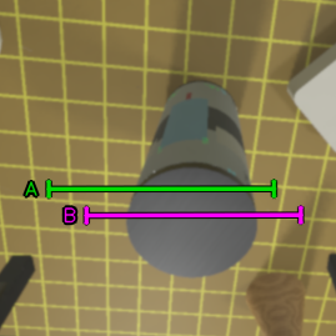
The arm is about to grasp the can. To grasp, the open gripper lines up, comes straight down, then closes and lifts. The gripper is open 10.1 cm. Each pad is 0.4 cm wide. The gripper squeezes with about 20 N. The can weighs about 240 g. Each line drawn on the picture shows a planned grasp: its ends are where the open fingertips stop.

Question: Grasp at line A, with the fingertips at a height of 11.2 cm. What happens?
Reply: It's held firmly, and lifts cleanly.
